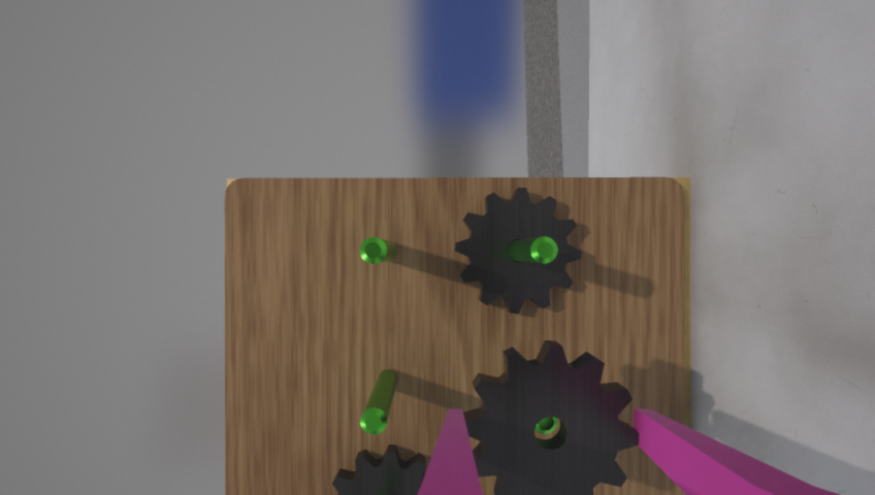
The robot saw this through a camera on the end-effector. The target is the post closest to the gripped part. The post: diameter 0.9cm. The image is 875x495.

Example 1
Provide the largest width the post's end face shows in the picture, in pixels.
17 px
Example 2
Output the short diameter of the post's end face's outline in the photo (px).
16 px
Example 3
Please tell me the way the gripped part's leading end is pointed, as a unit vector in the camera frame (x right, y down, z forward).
[0.00, 0.00, 1.00]
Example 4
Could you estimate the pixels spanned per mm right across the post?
3.0
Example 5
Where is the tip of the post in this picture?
x=545, y=422
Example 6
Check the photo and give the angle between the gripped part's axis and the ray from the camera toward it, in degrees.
21.1°
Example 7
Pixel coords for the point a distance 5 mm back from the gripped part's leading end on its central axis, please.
x=547, y=428
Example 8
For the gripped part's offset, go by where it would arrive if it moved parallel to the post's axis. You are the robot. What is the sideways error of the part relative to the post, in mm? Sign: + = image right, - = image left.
-0.9 mm
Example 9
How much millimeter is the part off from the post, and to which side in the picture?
0.9 mm to the left
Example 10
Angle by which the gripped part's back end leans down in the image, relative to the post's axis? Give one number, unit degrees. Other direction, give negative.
0.0
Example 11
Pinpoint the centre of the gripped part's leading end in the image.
x=544, y=423
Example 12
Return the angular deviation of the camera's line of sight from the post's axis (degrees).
21.0°
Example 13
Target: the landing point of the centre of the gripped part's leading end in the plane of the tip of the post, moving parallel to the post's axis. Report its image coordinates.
x=543, y=421
